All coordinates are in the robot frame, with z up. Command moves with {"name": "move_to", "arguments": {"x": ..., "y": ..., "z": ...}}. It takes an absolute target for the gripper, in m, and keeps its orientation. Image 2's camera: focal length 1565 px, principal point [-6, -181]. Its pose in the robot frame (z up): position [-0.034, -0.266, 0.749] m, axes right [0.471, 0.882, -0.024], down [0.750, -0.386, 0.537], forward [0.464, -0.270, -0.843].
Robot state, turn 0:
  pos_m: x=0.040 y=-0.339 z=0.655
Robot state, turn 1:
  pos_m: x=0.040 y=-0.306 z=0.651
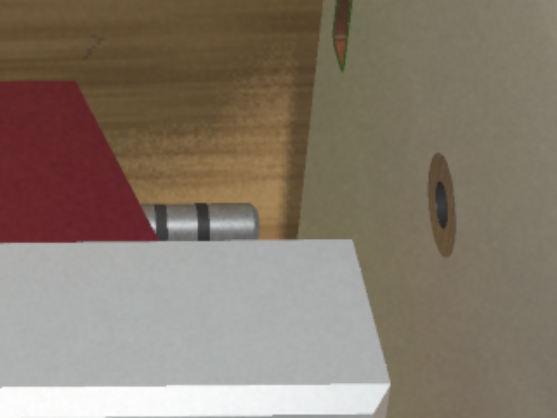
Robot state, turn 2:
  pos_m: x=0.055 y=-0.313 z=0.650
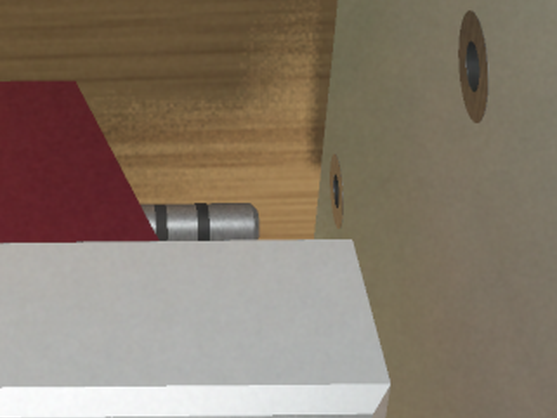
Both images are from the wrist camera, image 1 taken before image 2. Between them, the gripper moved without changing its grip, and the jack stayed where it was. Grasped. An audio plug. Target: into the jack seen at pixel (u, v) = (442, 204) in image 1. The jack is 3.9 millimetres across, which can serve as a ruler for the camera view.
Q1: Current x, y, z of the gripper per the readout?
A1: x=0.055 y=-0.313 z=0.650
